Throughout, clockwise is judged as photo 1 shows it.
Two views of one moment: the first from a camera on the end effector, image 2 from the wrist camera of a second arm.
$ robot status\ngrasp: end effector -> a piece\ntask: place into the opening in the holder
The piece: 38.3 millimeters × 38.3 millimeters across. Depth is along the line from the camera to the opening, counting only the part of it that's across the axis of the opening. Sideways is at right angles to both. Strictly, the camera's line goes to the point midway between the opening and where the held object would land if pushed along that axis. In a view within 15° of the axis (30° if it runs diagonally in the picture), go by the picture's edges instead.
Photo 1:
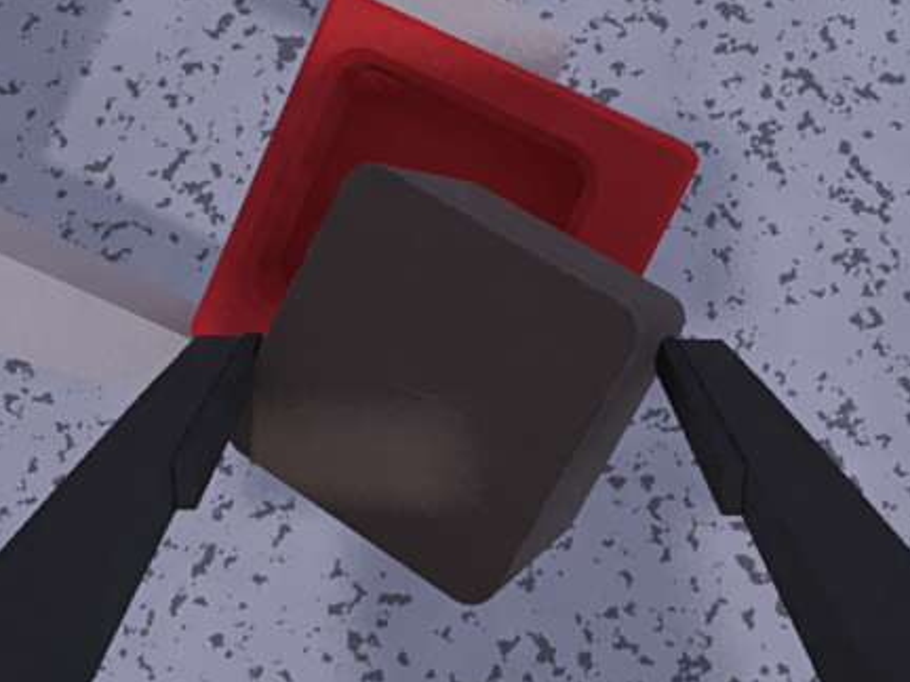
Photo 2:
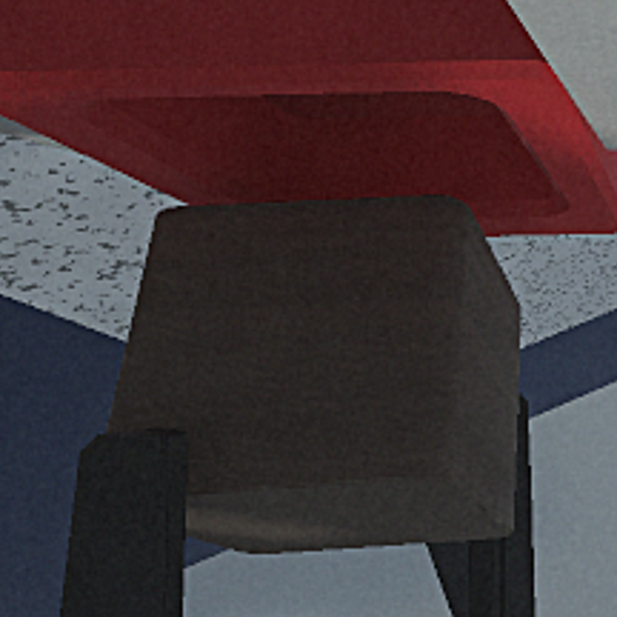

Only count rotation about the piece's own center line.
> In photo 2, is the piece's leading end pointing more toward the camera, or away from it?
away

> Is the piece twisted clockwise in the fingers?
yes

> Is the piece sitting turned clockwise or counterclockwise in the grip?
clockwise
